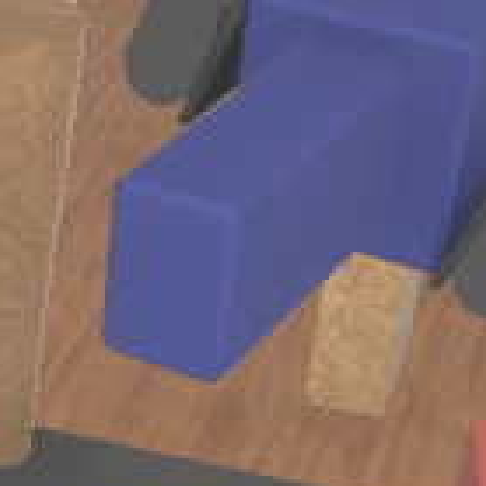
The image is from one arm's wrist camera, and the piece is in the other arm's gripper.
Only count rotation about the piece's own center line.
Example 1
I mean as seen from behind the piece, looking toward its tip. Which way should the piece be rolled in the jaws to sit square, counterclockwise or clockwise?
Counterclockwise

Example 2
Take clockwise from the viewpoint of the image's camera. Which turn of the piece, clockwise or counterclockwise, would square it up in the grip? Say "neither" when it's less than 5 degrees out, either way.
Clockwise

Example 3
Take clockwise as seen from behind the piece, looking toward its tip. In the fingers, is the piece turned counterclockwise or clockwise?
Clockwise
